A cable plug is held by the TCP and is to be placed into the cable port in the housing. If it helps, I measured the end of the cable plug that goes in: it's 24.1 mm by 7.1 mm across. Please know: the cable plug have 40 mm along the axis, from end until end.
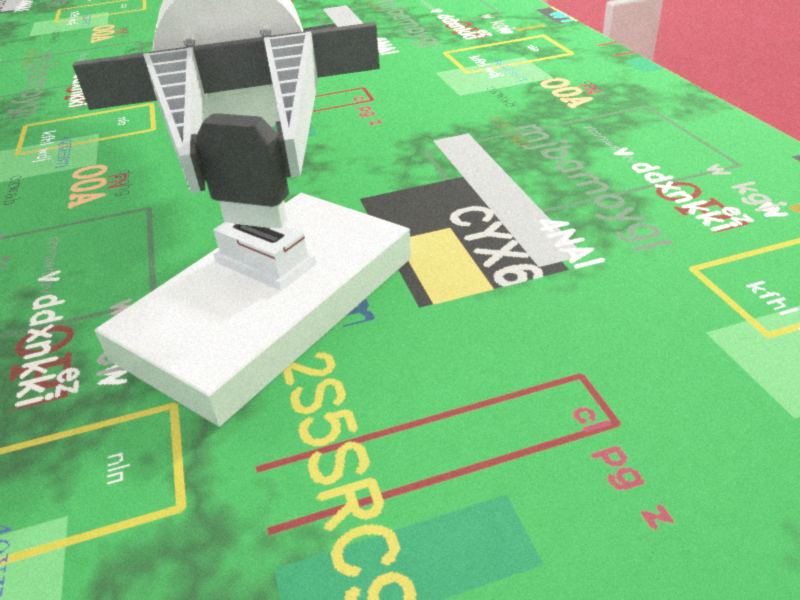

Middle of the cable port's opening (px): (258, 231)
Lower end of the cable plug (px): (255, 220)
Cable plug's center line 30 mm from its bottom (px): (238, 146)
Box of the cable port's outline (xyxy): [230, 218, 286, 244]
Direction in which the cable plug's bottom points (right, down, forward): [0.06, 0.77, 0.63]
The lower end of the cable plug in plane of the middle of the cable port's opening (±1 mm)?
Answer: No
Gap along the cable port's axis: 13 mm
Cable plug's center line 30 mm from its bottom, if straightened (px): (238, 146)
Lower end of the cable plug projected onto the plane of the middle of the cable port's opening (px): (262, 248)
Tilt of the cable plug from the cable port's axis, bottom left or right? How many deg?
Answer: 0°
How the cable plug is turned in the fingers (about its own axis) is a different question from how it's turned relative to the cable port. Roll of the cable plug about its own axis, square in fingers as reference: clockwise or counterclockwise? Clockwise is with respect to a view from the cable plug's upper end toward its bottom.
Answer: Clockwise
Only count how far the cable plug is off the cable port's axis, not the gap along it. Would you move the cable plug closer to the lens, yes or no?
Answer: No
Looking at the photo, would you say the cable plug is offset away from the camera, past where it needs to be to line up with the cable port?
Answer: No
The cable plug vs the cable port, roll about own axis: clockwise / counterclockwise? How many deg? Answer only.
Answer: Counterclockwise, 18°
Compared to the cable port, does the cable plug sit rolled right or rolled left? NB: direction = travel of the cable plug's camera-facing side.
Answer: Right
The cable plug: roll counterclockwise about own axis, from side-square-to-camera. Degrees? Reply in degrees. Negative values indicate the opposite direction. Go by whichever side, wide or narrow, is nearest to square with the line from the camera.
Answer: -33
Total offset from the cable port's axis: 13 mm
